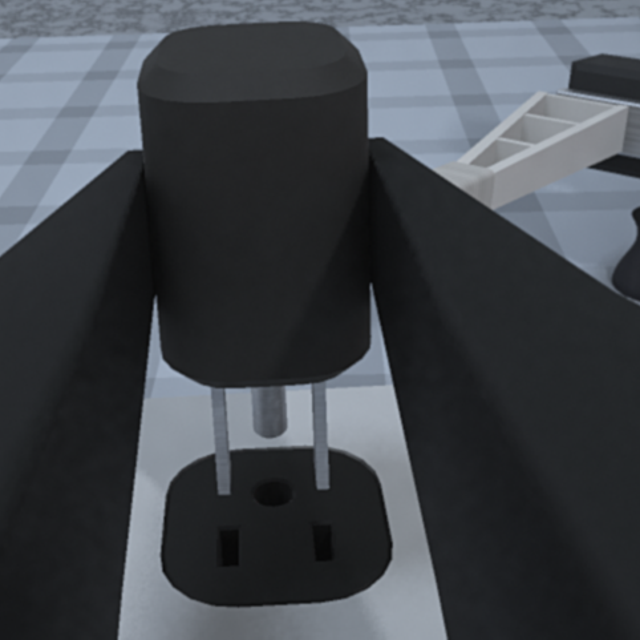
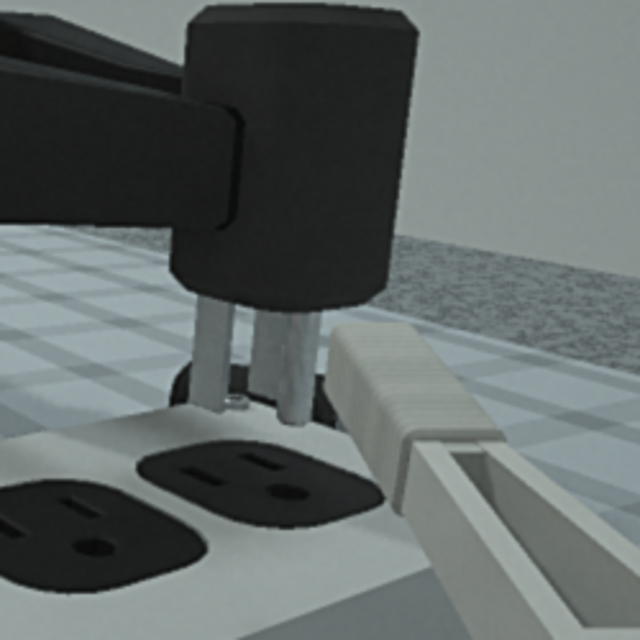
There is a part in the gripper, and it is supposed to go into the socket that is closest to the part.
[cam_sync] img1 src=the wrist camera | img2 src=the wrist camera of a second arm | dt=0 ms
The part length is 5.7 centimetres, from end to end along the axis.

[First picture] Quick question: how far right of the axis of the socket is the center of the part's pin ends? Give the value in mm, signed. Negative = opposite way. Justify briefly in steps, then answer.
Leading end at [271, 455], socket at [274, 518]
Gap along the axis ≈ 10.6 mm
Pushed straight in, it lands at [275, 520]
Its miss has a component of 0.2 px right
Scale that way ≈ 7.21 px/mm
Offset = 0.2 / 7.21 = 0.0 mm
Answer: 0.0
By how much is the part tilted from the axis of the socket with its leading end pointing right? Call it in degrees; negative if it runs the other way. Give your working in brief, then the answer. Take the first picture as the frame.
Leading end at [271, 455]
50 mm back along its center line: [253, 102]
If it were straight, that would be at [253, 102]
The difference has a component of 0.0 px left
At about 8.36 px/mm, that's 0.0 / 8.36 = 0.0 mm
Its top leans asin(0.0 / 50) = 0° that way
Answer: 0
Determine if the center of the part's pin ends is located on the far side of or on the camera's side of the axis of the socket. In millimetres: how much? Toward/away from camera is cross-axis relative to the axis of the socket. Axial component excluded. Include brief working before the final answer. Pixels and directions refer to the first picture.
The first picture: leading end at [271, 455], socket at [274, 518]
The second picture: leading end at [262, 411], socket at [257, 479]
Let g be the gap along the axis, d the offset away from the first picture's camera, and s the offset to the right in the first picture
s ≈ 0.0 mm
In the first picture it looks 8.1 mm out along the axis: 0.79 g + 0.62 d = 8.1
In the second picture it looks 10.0 mm out along the axis: 0.94 g - 0.23 d - 0.26 s = 10.0
Solving: g = 10.5 mm, d = -0.4 mm
Answer: Camera's side, 0.4 mm
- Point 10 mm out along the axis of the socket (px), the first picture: [271, 457]
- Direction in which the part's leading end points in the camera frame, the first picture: [0.05, 0.94, 0.35]
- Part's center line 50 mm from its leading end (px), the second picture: [296, 62]
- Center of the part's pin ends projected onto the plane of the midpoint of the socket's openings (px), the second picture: [255, 478]
